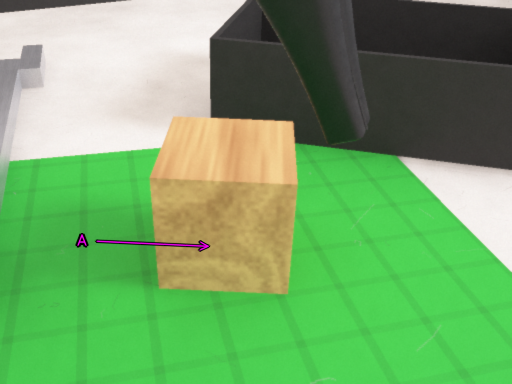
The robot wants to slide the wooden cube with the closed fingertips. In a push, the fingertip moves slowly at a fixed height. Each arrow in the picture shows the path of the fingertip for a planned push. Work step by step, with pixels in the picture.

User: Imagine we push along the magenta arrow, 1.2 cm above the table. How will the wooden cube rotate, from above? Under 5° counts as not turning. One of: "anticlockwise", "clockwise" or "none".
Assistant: Center of mass: [228, 201]
Path: [96, 241] to [208, 246]
Looking along the push, its line passes 1.2 cm right of the center of mass.
Pushing on the right turns it counterclockwise.
Answer: anticlockwise
